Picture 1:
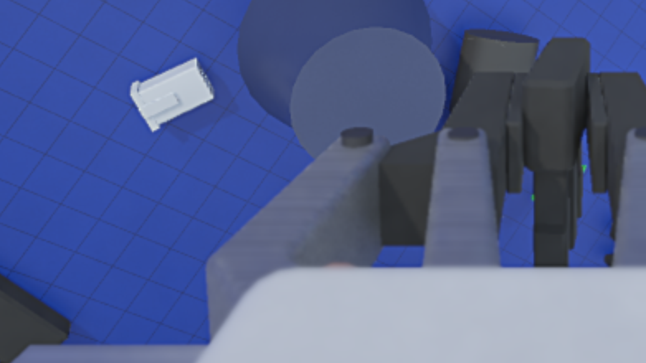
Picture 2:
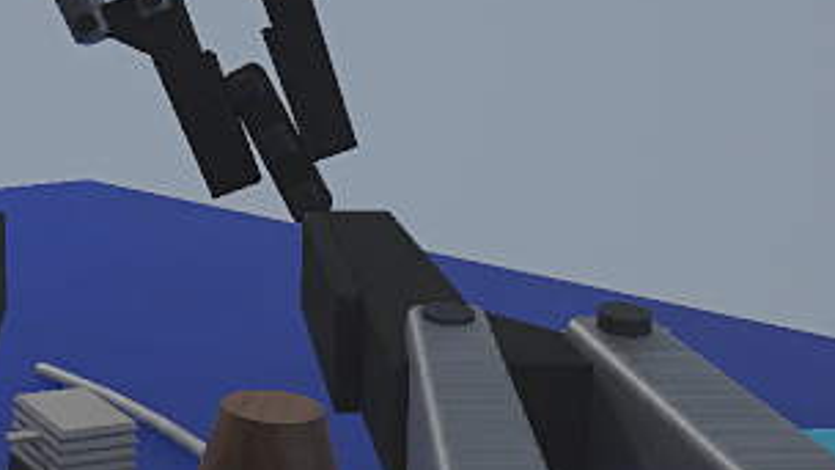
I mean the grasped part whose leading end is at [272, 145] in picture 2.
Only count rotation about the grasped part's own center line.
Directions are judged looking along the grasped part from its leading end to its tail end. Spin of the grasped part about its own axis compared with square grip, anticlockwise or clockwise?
Anticlockwise
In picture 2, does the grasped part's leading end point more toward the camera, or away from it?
Toward
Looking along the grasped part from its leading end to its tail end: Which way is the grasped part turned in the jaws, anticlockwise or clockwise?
Anticlockwise
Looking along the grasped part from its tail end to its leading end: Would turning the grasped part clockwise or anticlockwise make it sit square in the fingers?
Anticlockwise
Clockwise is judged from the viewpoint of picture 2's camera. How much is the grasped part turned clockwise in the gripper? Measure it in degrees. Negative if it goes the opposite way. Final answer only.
-7
